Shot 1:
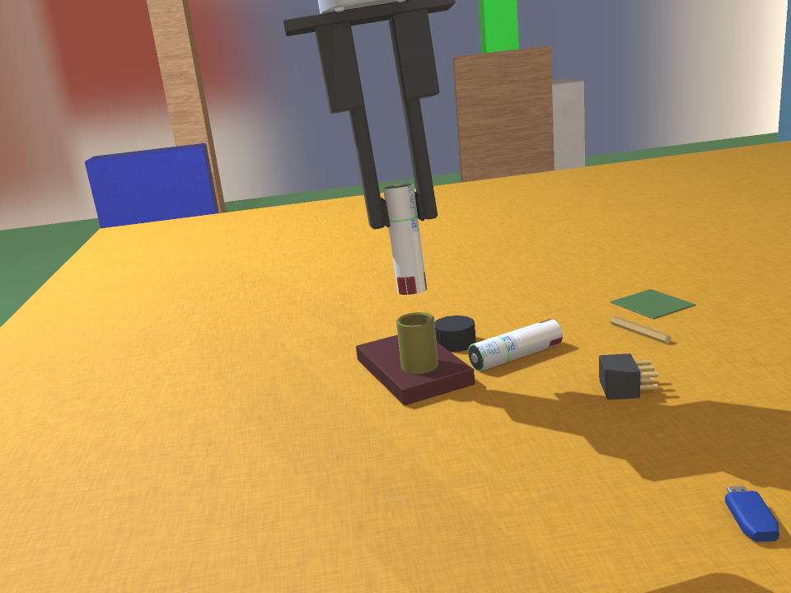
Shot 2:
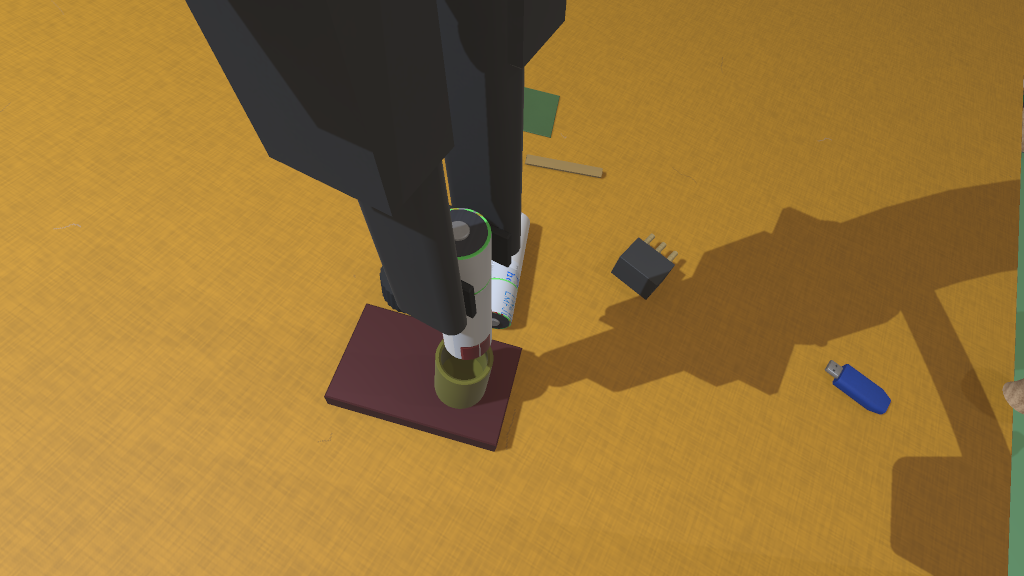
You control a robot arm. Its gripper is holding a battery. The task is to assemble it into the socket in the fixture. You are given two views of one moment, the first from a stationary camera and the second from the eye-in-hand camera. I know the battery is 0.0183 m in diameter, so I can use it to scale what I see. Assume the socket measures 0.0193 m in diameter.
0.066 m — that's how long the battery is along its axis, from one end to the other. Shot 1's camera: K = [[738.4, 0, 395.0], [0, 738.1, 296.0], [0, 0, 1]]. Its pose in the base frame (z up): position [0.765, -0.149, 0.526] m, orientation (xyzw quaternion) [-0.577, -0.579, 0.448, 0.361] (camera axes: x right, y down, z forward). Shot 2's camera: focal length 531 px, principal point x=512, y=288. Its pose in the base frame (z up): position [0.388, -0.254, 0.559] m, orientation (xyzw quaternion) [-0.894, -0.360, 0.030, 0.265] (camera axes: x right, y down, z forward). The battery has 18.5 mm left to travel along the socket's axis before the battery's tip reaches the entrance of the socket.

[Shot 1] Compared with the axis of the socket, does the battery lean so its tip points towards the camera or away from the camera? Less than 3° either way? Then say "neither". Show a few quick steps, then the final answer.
If it were straight, the battery would be seen about 71° from end-on
It's seen about 77° from end-on
Its rear end leans 77 - 71 = 6° away from the camera, so its tip points towards the camera
So: towards

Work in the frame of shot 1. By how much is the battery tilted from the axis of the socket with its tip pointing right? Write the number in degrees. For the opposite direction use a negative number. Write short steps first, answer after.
Tip at x=412, y=291
50 mm back along its center line: x=401, y=210
If it were straight, that would be at x=404, y=212
The difference has a component of 3.0 px left
At about 1.68 px/mm, that's 3.0 / 1.68 = 1.8 mm
Its rear end leans asin(1.8 / 50) = 2° that way, so its tip points right
So: 2

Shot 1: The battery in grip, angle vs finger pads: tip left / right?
left
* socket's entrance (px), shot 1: x=415, y=319
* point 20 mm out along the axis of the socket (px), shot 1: x=412, y=288
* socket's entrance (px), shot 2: x=464, y=356
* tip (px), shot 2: x=467, y=338
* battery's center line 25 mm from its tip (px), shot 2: x=464, y=305
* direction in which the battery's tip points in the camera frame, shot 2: [-0.03, 0.53, 0.85]
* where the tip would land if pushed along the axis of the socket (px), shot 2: x=464, y=356
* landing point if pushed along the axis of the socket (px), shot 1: x=415, y=319
